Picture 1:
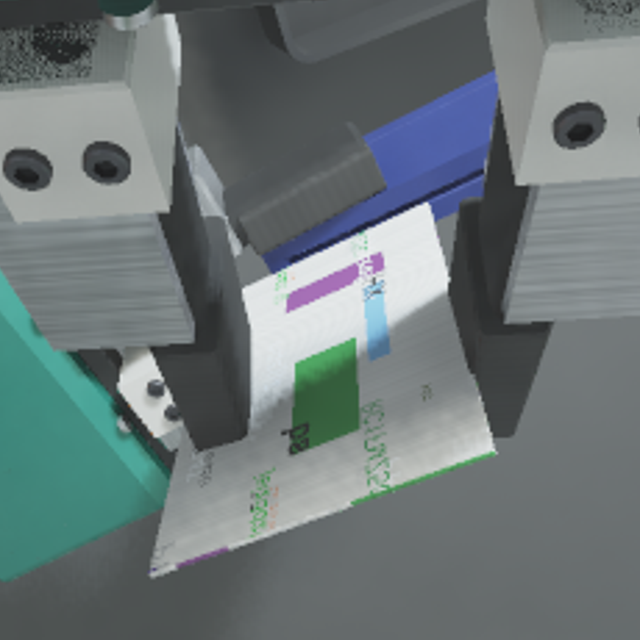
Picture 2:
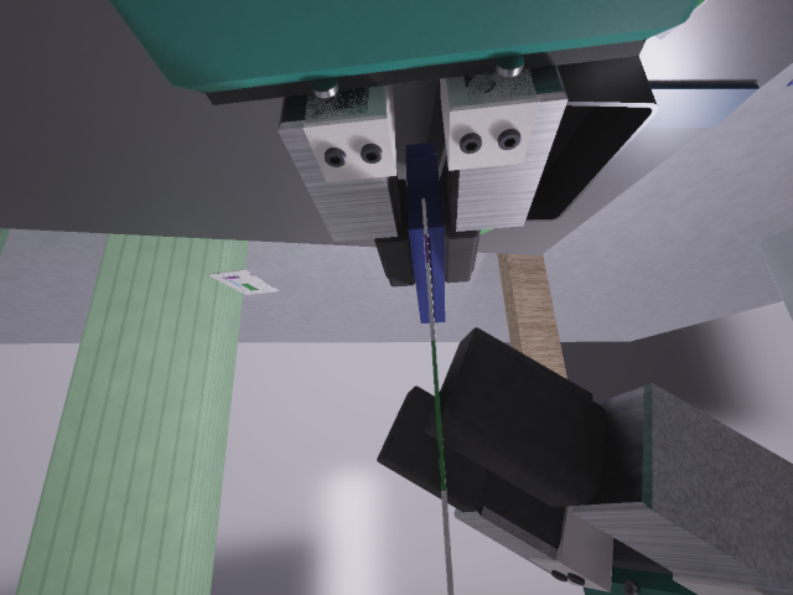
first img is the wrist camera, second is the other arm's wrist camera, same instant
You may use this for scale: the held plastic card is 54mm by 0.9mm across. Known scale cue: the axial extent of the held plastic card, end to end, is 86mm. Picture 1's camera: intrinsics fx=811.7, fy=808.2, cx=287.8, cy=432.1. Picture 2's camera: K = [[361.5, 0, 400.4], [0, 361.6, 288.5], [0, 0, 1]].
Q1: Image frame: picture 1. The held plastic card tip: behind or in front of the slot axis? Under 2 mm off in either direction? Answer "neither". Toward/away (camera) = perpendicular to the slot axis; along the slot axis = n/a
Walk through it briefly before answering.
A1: Picture 1: leading end at (315, 256), slot at (399, 211)
Picture 2: leading end at (428, 258), slot at (430, 284)
Let g be the gap along the axis, d the offset away from picture 1's camera, and s the offset to the right in picture 1
s ≈ -19.1 mm
In picture 1 it looks 5.3 mm out along the axis: 0.38 g + 0.92 d + 0.12 s = 5.3
In picture 2 it looks -9.0 mm out along the axis: 0.83 g - 0.19 d + 0.52 s = -9.0
Solving: g = 2.8 mm, d = 7.1 mm
Answer: behind

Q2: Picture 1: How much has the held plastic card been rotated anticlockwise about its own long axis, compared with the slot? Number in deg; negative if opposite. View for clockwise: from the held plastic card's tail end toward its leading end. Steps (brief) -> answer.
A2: Across its leading end, its midline runs from (218, 301) to (422, 206)
Matched to the slot, that would run from (217, 301) to (422, 206)
So it's rolled about 0°
Answer: 0

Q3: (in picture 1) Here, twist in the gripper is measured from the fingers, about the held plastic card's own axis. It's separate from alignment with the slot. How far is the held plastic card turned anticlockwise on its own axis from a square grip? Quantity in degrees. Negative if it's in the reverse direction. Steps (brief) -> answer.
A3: Across its leading end, its midline runs from (218, 301) to (422, 206)
Square in the fingers, that would run from (203, 263) to (431, 248)
So it's rolled about 23° anticlockwise
Answer: 23

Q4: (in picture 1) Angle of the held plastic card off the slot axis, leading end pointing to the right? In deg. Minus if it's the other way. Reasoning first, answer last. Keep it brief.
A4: Leading end at (315, 256)
50 mm back along its center line: (313, 378)
If it were straight, that would be at (313, 378)
The difference has a component of 0.0 px to the right
At about 5.69 px/mm, that's 0.0 / 5.69 = 0.0 mm
Its tail end leans asin(0.0 / 50) = 0° that way
Answer: 0
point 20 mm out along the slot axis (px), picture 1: (406, 250)
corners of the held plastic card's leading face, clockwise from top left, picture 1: (217, 300), (421, 204), (423, 207), (219, 303)
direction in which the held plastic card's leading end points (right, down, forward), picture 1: [0.04, -0.61, 0.80]
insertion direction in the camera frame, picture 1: [0.04, -0.61, 0.80]
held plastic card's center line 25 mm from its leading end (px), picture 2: (432, 324)
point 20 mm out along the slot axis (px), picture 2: (433, 331)
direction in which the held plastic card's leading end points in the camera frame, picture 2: [-0.01, -0.84, 0.54]
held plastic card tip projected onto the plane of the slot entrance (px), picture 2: (427, 251)
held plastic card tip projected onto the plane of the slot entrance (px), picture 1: (315, 251)

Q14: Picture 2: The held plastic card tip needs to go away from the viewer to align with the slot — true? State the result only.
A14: yes

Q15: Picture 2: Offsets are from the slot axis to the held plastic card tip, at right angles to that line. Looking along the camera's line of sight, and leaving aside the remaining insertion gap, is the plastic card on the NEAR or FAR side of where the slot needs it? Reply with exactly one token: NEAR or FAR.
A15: NEAR
